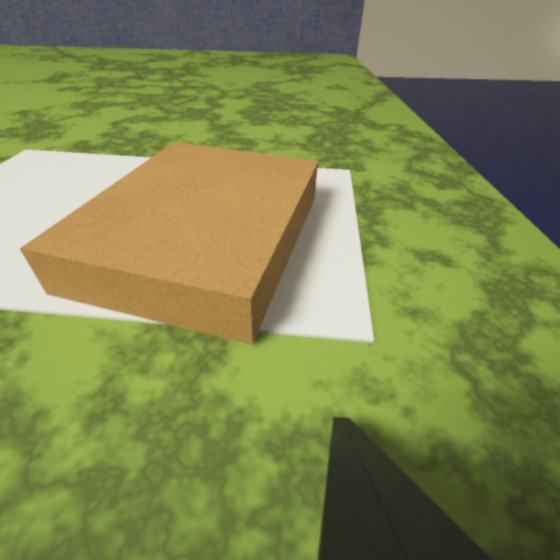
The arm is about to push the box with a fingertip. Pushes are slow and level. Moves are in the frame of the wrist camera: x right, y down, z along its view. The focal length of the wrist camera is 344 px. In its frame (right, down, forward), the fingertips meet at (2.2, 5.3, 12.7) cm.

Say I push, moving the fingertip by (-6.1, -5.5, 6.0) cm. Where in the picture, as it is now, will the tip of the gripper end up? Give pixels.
(208, 276)

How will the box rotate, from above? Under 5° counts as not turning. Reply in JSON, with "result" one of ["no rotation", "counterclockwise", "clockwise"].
{"result": "clockwise"}

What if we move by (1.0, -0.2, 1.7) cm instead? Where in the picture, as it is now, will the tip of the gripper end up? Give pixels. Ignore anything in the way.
(356, 403)

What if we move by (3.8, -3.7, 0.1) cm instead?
(440, 323)

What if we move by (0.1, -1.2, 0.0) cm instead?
(341, 392)

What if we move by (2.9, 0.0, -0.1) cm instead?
(418, 425)

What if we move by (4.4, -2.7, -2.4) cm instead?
(501, 368)

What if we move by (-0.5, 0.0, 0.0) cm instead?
(327, 424)
